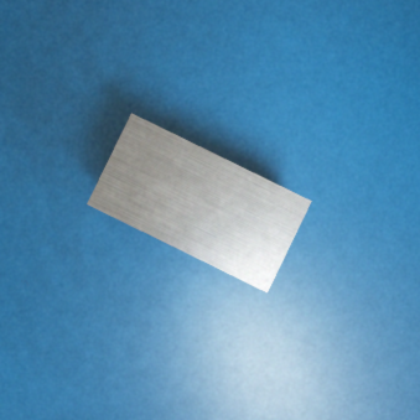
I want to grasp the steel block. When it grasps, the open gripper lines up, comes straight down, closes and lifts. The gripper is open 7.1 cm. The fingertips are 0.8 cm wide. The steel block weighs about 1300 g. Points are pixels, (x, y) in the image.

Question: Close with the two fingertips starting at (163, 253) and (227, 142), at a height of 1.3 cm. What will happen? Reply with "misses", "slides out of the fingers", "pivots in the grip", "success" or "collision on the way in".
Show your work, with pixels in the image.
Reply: Way in: clear.
The fingers overlap it by 2.1 cm from their tips.
Width at the pads: 4.9 cm
Once gripped, the pads press on it head-on.
Weight: about 1300 g
Center of mass: (196, 198), 0.1 cm horizontally from the middle of where it's gripped
The pads can hold that.
Answer: success
